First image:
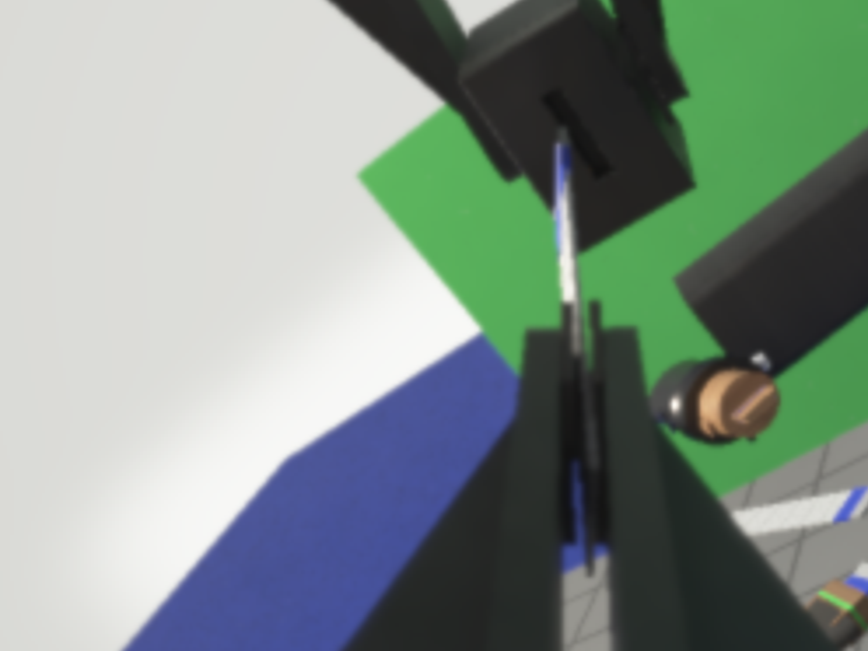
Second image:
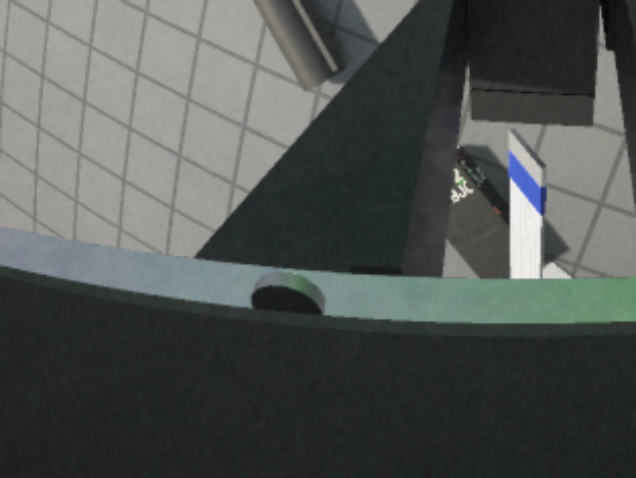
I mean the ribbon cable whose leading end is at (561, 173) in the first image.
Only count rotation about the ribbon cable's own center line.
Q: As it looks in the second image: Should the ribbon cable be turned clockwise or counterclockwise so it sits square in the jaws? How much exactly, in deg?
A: clockwise, 2°
